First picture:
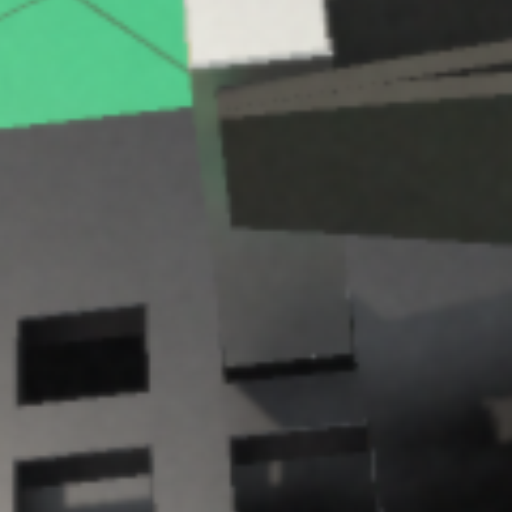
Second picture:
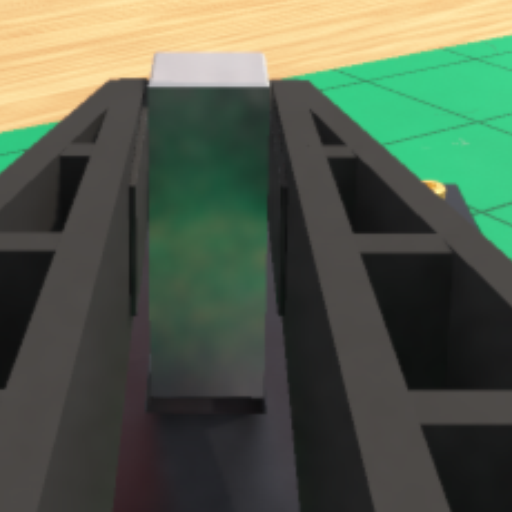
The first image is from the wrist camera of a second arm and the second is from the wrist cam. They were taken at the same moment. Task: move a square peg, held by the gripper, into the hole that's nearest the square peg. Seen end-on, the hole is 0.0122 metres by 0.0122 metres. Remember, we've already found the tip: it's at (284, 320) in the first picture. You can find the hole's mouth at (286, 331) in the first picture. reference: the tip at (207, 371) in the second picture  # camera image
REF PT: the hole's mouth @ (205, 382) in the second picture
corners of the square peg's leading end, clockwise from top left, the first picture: (219, 287), (341, 274), (352, 356), (225, 369)
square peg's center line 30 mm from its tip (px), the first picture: (259, 56)
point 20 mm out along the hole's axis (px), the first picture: (270, 161)
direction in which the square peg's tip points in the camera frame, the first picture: [0.03, 0.63, 0.77]
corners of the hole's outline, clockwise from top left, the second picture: (151, 353), (261, 354), (265, 413), (145, 412)
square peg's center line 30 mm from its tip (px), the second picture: (208, 103)
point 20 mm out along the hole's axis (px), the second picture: (207, 207)
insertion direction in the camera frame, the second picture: [-0.01, 0.97, 0.25]
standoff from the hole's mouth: 1.2 mm
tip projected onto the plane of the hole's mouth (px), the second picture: (207, 381)
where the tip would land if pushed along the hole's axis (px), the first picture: (285, 330)
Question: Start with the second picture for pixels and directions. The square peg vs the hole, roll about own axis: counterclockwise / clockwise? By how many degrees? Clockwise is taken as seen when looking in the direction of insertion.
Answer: 0°
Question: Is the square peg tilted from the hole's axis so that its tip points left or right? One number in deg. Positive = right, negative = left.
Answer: 0
